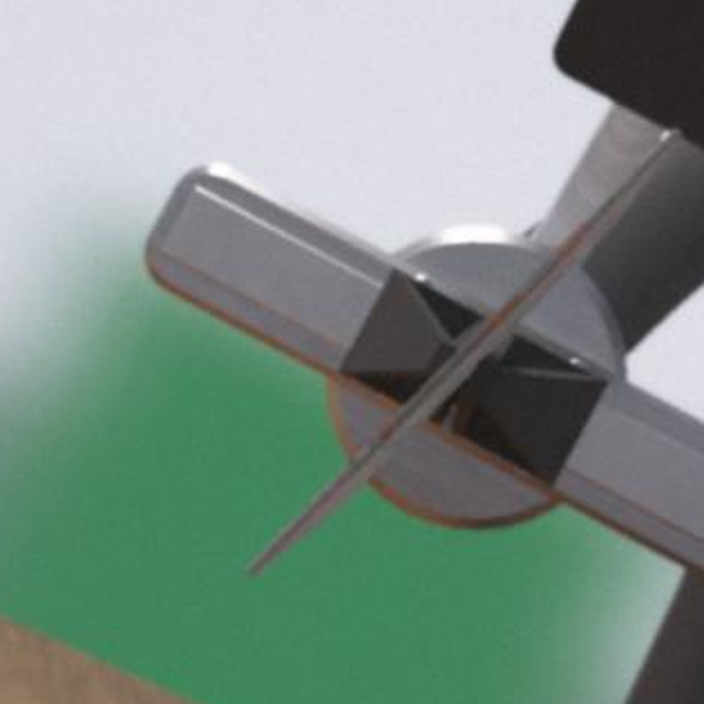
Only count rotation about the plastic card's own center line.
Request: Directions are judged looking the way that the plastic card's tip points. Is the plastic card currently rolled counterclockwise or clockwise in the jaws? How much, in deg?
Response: counterclockwise, 16°
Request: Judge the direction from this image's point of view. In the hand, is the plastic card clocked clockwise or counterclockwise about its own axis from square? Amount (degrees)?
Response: clockwise, 16°
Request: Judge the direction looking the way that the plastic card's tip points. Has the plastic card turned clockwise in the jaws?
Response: no
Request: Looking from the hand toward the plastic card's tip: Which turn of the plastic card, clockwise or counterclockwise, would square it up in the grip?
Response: clockwise
